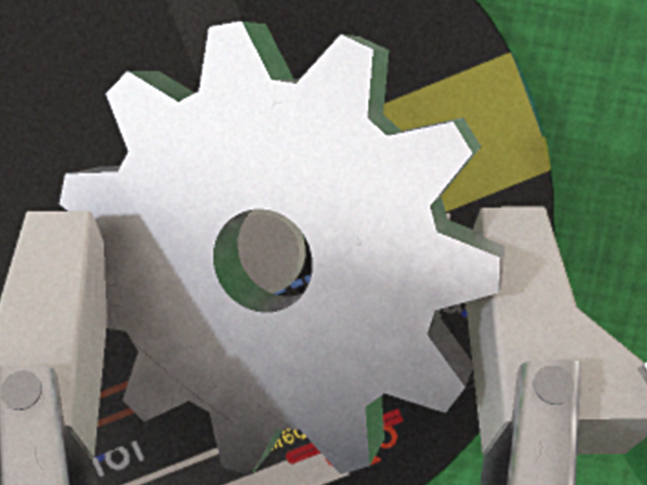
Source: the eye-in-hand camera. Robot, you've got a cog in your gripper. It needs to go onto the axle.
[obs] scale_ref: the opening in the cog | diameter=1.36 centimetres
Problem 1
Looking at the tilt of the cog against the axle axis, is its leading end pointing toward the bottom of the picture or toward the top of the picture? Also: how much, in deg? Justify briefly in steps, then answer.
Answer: Leading end at (284, 248)
10 mm back along its center line: (259, 263)
If it were straight, that would be at (283, 257)
The difference has a component of 6.5 px toward the bottom of the picture
At about 7.85 px/mm, that's 6.5 / 7.85 = 0.8 mm
Its tail end leans asin(0.8 / 10) = 5° that way, so its leading end points toward the top of the picture
Answer: up, 5 degrees
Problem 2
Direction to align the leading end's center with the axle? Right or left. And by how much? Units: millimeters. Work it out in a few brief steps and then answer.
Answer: Leading end at (284, 248), axle at (260, 252)
Gap along the axis ≈ 11.2 mm
Pushed straight on, it lands at (284, 239)
Its miss has a component of 23.3 px right
Scale that way ≈ 6.7 px/mm
Offset = 23.3 / 6.7 = 3.5 mm
Answer: left, 3.5 mm
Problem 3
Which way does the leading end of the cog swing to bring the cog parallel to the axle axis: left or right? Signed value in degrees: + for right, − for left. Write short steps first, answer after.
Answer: Leading end at (284, 248)
10 mm back along its center line: (259, 263)
If it were straight, that would be at (283, 257)
The difference has a component of 24.9 px left
At about 7.91 px/mm, that's 24.9 / 7.91 = 3.1 mm
Its tail end leans asin(3.1 / 10) = 18° that way, so its leading end points right
Answer: -18
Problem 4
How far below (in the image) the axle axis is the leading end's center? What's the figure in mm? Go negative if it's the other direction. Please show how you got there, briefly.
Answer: Leading end at (284, 248), axle at (260, 252)
Gap along the axis ≈ 11.2 mm
Pushed straight on, it lands at (284, 239)
Its miss has a component of 12.7 px toward the top of the picture
Scale that way ≈ 6.66 px/mm
Offset = 12.7 / 6.66 = 1.9 mm
Answer: -1.9
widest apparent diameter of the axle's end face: 76 px
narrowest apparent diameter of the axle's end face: 75 px
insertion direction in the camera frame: [-0.01, -0.13, 0.99]
